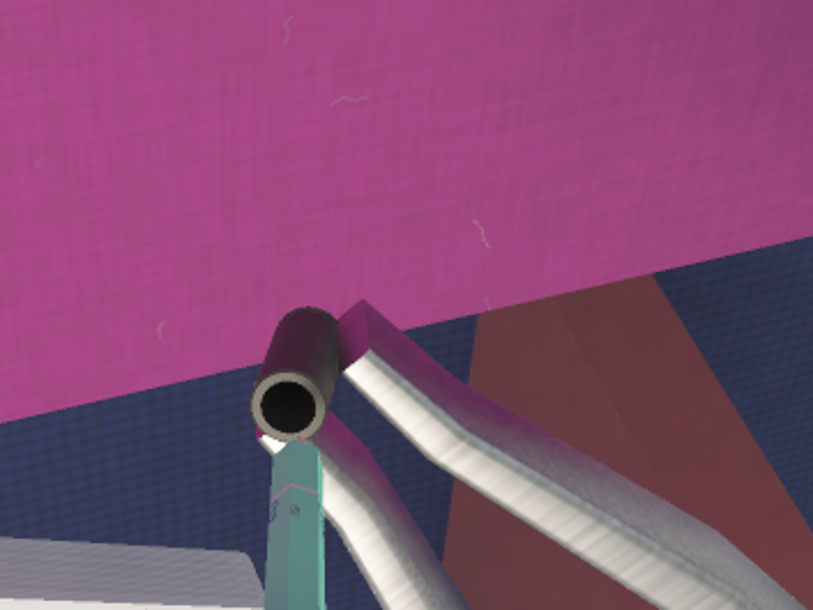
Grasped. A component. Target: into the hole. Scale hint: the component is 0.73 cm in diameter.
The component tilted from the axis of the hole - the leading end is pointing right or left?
Left
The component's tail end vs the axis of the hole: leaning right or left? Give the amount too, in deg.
4.5 degrees right
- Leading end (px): (298, 438)
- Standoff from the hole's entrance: 4.1 mm
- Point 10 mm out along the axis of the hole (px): (279, 433)
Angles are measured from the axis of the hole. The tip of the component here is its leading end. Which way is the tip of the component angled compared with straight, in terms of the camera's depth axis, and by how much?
Away from the camera, 6.4°
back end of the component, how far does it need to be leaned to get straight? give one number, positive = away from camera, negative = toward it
+6.4°
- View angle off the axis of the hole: 22.3 degrees
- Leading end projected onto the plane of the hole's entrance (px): (301, 427)
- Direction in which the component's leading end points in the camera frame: [-0.04, -0.42, 0.91]
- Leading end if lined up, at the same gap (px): (284, 418)
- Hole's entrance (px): (288, 407)
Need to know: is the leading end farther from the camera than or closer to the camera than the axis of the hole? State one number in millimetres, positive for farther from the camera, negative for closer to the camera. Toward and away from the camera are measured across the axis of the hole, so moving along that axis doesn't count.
2.4
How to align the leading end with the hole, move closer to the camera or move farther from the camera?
Closer
